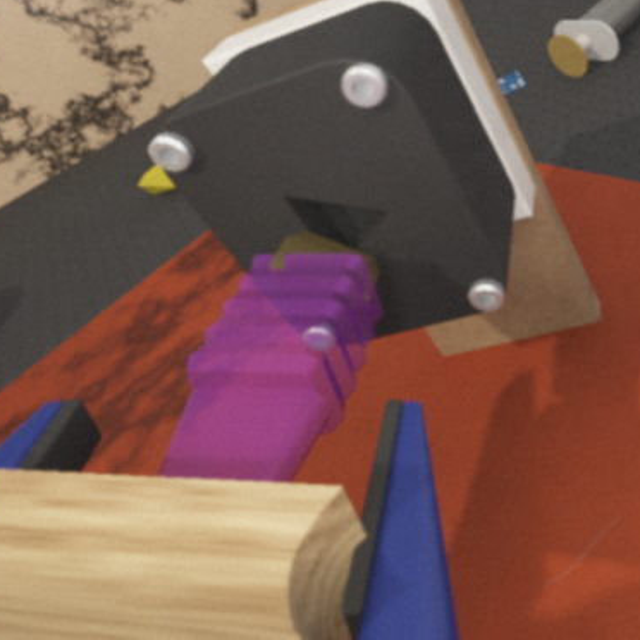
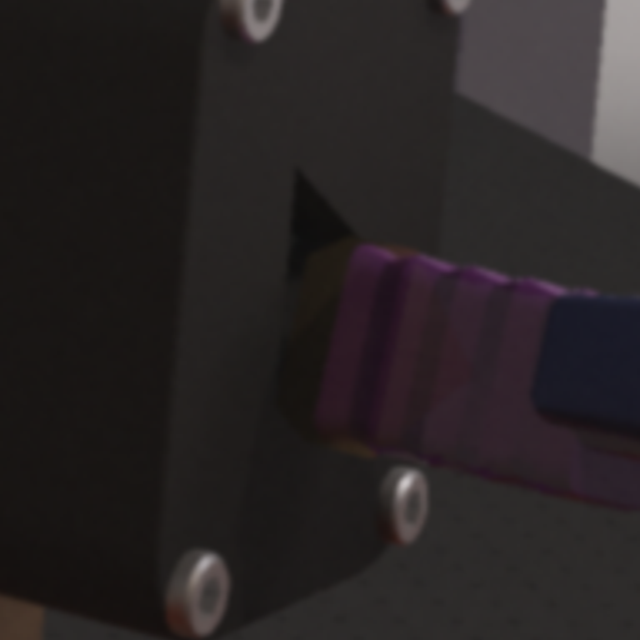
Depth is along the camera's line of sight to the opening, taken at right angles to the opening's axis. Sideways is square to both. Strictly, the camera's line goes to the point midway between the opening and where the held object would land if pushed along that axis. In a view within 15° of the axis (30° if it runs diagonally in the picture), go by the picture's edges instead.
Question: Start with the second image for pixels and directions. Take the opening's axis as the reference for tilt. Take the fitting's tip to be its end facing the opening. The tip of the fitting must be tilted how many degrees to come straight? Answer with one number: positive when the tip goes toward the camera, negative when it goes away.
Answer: +4°

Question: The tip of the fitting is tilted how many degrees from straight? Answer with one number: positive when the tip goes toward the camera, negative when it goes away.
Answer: -4°

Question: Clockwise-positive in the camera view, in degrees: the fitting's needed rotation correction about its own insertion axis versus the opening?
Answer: -15°

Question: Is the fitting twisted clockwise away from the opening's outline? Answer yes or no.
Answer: Yes

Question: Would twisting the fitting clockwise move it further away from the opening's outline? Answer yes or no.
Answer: Yes

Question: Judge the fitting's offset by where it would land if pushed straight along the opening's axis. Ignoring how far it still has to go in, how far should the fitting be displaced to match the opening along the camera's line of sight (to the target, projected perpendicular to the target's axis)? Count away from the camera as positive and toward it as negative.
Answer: +2 mm

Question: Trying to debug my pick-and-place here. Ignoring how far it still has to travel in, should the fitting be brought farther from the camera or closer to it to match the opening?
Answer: Farther

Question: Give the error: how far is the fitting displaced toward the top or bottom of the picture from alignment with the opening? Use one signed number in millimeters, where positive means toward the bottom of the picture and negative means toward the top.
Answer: +6 mm

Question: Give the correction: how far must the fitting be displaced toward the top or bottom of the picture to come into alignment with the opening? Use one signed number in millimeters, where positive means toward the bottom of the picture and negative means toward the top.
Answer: -6 mm

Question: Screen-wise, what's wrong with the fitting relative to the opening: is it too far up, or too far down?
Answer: It's too far down on the screen.
